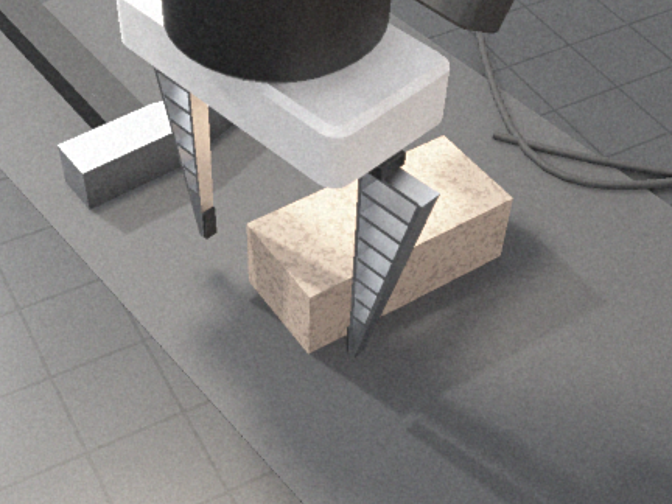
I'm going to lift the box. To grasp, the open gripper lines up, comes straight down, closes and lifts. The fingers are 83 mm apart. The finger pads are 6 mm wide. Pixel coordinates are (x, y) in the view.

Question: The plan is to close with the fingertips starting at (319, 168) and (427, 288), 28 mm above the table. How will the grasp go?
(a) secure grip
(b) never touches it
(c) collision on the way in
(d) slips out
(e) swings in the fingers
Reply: a
